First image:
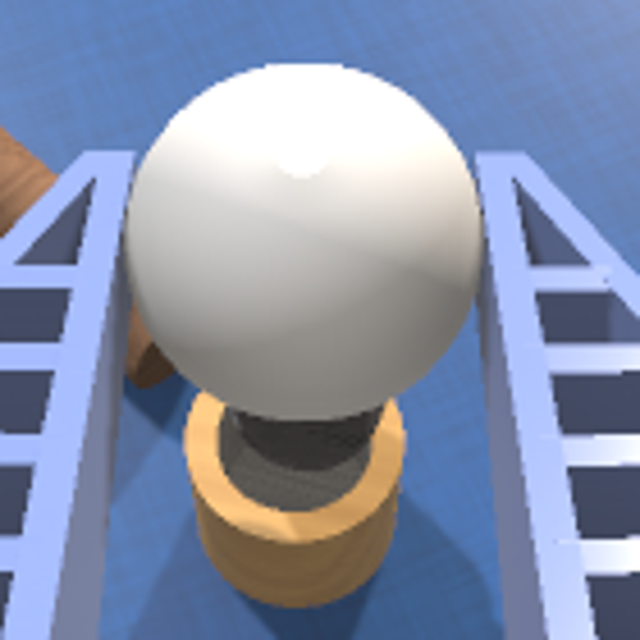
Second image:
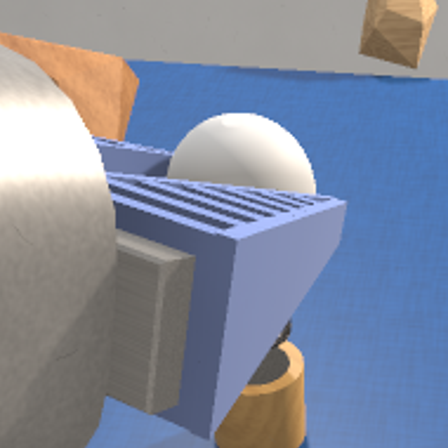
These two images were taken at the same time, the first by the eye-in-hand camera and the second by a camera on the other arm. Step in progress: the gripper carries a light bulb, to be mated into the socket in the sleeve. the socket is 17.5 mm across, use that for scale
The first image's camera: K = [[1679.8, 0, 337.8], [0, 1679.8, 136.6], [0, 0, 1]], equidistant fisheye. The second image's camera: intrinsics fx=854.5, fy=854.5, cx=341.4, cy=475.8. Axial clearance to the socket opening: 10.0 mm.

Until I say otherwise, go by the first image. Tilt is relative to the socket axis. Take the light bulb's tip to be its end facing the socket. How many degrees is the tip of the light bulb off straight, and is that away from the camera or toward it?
3°, away from the camera
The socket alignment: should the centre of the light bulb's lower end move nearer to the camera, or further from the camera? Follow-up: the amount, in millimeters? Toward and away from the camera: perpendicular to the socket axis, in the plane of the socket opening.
0 mm
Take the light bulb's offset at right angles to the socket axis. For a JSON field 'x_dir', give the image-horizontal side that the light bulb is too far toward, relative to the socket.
right
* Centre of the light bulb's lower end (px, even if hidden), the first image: (306, 399)
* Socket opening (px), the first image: (294, 439)
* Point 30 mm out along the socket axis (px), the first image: (291, 313)
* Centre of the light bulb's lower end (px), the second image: (257, 331)
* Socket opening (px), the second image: (254, 363)
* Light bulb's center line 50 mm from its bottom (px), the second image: (234, 129)
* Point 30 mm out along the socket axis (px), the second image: (246, 256)
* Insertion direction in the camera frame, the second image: [-0.01, 0.70, 0.71]
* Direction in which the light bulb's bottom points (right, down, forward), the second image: [0.02, 0.67, 0.74]
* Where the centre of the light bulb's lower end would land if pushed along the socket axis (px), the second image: (259, 364)
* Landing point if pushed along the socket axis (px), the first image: (306, 437)
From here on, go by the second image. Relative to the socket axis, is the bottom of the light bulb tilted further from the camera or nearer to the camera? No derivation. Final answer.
Further
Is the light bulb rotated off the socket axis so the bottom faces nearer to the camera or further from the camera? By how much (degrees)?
Further, 2 degrees
